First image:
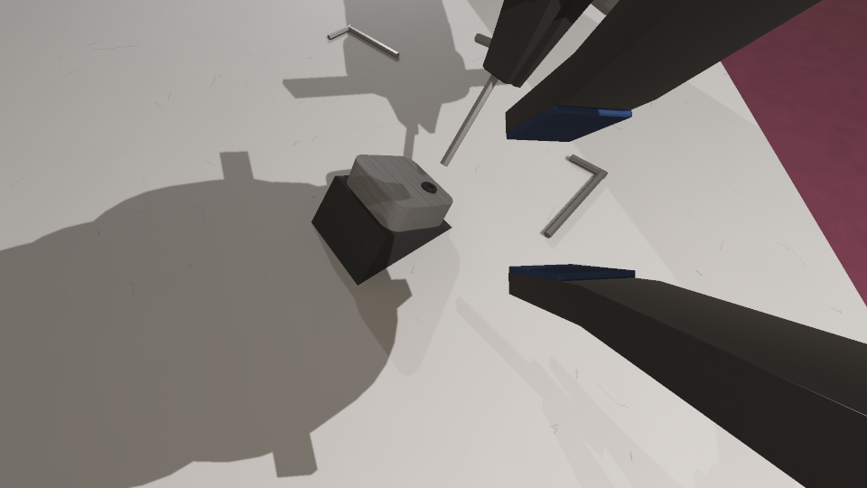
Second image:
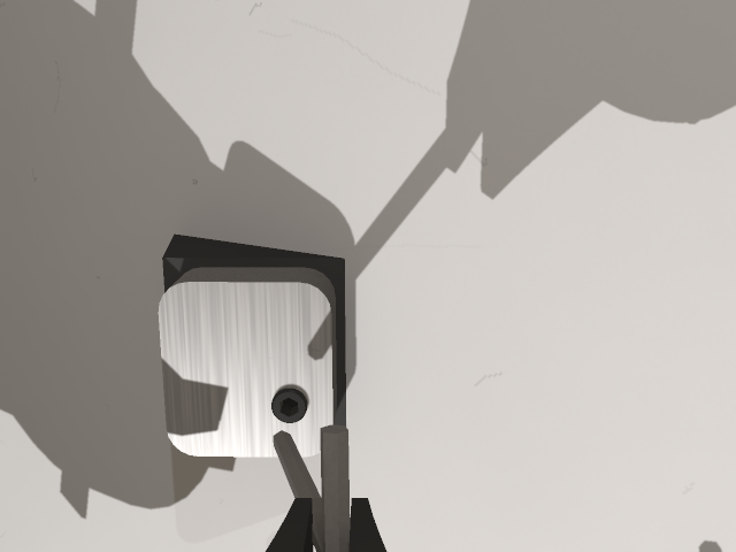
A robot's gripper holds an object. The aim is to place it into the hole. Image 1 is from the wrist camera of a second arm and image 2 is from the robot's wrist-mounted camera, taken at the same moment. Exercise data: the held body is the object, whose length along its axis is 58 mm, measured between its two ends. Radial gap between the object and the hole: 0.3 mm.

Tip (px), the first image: (443,164)
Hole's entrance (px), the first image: (429,185)
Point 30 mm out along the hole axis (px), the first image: (457,130)
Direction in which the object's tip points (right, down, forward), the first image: [-0.50, 0.83, 0.24]
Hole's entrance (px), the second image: (288,407)
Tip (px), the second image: (281,439)
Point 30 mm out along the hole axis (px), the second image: (269,471)
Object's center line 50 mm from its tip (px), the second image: (328,544)
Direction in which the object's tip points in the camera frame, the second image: [-0.24, -0.12, 0.96]
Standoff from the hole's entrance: 13.1 mm
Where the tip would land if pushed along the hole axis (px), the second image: (289,413)
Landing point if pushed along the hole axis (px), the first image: (431,187)
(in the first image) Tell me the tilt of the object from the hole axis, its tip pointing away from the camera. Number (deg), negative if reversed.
-17
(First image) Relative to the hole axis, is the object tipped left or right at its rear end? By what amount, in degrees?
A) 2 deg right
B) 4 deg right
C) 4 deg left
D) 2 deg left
B
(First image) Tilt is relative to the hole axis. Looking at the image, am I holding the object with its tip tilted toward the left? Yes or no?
Yes
